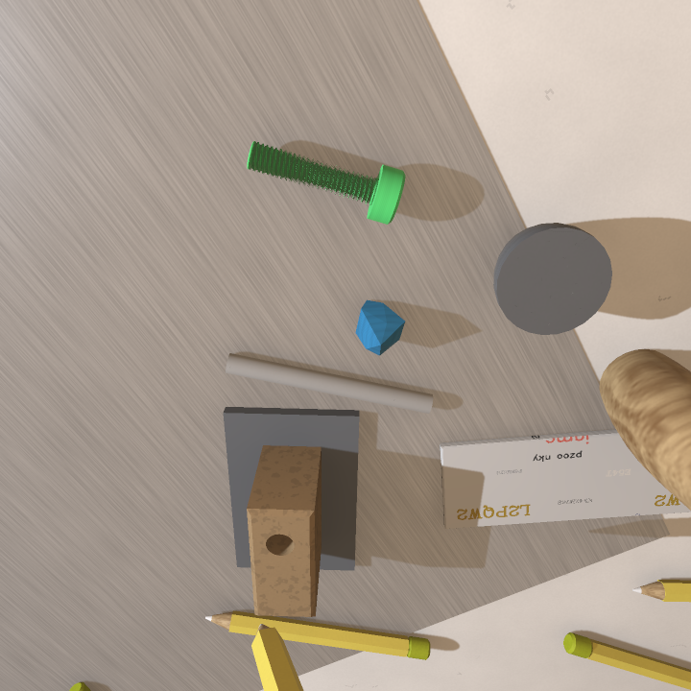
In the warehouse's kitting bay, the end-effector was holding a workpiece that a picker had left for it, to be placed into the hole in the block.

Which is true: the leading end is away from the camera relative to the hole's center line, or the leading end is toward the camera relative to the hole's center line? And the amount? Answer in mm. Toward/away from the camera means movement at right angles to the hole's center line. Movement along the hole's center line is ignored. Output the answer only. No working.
4.8 mm away

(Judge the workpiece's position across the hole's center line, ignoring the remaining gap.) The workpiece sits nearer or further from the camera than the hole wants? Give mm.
Further, 4.8 mm.

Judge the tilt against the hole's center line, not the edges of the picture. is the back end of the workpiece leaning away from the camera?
no

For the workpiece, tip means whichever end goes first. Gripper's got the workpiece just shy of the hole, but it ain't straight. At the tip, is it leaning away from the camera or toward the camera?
Away

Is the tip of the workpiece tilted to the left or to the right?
The tip is tilted to the left.

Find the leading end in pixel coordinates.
(261, 625)

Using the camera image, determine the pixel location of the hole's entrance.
(280, 545)

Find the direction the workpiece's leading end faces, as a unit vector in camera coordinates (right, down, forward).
[-0.29, 0.04, 0.96]

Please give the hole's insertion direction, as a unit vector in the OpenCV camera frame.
[0.02, -0.44, 0.90]

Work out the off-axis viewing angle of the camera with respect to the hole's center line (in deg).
45

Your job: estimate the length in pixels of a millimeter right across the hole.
3.2

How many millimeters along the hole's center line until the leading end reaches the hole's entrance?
25.1 mm

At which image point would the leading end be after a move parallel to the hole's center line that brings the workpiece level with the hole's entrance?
(273, 555)
